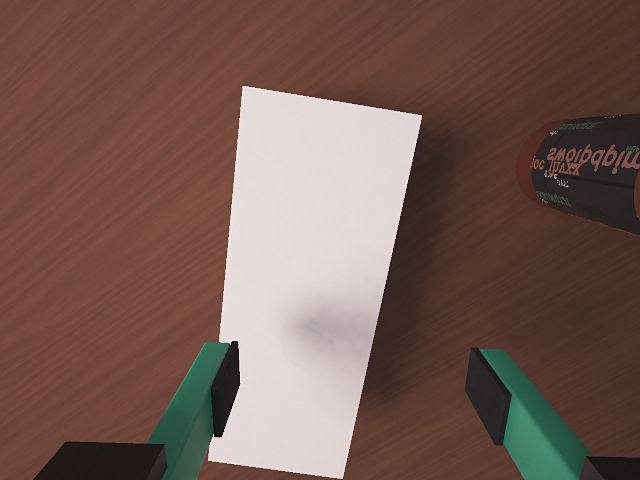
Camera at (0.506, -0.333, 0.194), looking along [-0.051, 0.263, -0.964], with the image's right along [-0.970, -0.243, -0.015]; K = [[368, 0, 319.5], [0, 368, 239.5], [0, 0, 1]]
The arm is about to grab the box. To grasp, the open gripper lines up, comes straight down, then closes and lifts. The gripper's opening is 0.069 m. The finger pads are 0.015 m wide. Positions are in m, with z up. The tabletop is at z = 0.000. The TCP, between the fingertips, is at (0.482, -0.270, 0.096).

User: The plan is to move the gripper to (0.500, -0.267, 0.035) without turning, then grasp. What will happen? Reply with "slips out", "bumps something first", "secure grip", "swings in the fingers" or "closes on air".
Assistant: secure grip
